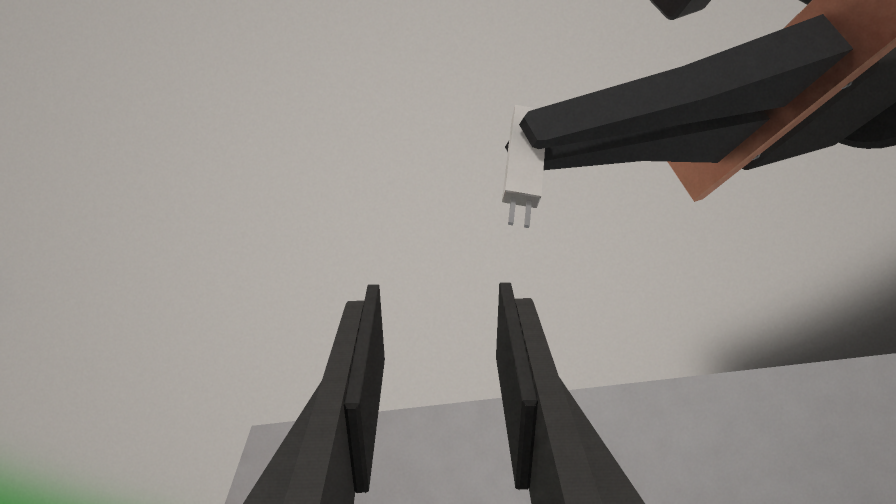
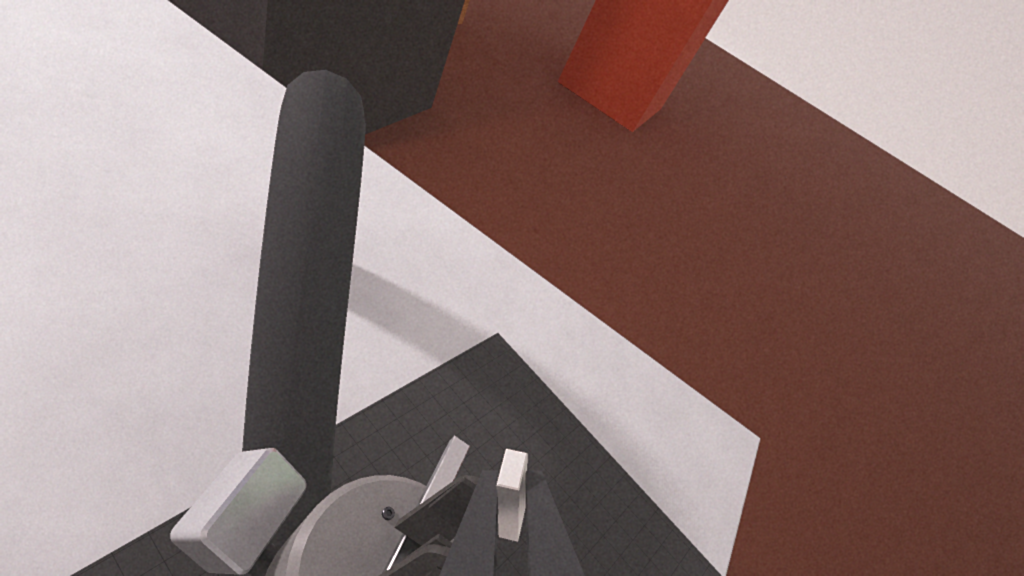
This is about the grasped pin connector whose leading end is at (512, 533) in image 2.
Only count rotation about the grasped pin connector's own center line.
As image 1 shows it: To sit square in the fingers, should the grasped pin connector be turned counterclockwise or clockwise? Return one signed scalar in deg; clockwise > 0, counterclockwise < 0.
13

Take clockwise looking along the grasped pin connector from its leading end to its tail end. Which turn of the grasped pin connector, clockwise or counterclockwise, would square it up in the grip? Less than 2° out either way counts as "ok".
clockwise

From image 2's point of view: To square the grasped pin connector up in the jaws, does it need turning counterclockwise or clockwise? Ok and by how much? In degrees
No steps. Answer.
counterclockwise, 13°

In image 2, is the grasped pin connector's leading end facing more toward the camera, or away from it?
away

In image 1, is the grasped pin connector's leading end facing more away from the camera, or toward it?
toward
